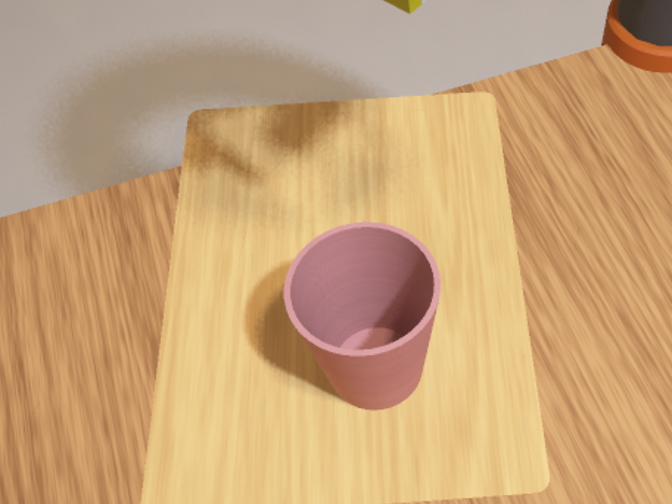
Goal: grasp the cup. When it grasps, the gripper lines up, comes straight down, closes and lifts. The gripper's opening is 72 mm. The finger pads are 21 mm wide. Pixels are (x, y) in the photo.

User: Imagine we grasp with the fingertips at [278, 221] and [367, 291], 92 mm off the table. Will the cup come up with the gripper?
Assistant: Yes
